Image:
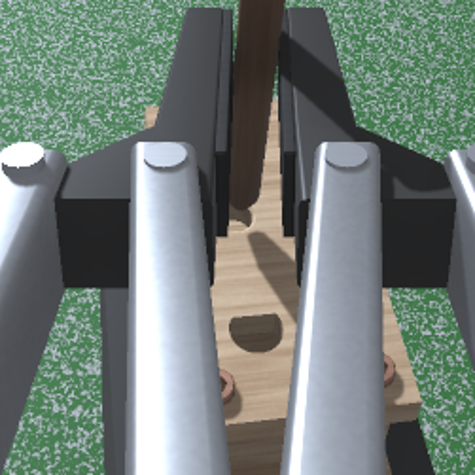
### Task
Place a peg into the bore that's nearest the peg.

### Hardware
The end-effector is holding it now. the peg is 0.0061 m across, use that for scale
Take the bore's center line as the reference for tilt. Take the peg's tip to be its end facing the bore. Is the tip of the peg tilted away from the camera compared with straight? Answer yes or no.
yes
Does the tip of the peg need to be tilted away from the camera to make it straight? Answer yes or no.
no
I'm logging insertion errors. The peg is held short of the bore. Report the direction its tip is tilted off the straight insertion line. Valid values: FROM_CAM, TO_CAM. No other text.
FROM_CAM
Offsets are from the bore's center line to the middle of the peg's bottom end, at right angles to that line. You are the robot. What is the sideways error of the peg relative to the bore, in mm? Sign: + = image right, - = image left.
+1 mm
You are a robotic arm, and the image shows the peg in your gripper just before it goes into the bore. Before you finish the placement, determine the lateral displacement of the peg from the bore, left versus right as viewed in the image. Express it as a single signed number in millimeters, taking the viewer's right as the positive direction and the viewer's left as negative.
+1 mm
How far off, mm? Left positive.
-1 mm
